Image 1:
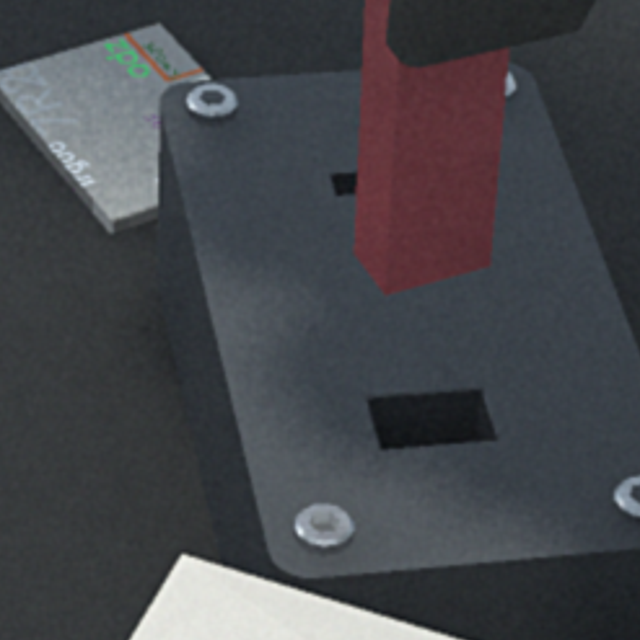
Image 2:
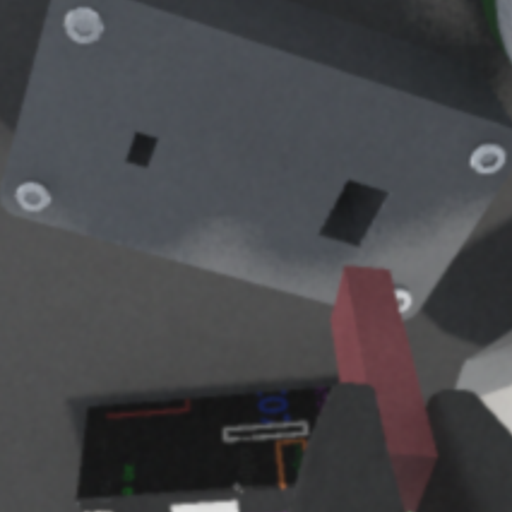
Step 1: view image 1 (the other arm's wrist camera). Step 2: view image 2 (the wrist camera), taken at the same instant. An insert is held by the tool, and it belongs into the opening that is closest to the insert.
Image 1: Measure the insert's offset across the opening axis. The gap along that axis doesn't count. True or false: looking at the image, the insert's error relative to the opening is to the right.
False
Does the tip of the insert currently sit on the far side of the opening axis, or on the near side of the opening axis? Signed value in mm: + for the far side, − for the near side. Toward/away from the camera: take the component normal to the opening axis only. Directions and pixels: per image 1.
0.5
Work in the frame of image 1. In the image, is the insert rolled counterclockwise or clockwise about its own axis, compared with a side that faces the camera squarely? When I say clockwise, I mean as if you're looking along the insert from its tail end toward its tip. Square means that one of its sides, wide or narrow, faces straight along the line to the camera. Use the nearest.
Counterclockwise
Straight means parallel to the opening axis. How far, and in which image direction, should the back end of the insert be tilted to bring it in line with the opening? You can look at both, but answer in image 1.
2.0° to the right
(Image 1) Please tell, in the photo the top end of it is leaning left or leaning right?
left
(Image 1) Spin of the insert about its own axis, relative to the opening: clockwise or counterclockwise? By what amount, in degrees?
Counterclockwise, 14.5°
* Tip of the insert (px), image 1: [422, 260]
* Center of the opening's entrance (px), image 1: [431, 417]
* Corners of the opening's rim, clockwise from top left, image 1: [366, 396], [481, 387], [498, 438], [381, 448]
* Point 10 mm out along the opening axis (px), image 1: [441, 339]
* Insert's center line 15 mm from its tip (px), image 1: [431, 124]
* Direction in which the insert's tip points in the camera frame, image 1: [-0.02, 0.65, 0.76]
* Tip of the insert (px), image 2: [359, 294]
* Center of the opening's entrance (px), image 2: [353, 214]
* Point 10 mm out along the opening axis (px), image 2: [363, 250]
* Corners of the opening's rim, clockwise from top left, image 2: [348, 180], [390, 193], [358, 247], [318, 235]
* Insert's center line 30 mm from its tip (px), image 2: [391, 455]
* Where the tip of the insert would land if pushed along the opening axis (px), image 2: [341, 223]
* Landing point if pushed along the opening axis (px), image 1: [405, 411]
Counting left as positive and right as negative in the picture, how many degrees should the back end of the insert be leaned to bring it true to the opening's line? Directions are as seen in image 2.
-2.2°
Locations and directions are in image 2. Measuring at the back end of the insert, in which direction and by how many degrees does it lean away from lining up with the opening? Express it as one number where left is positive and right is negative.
+2.2°
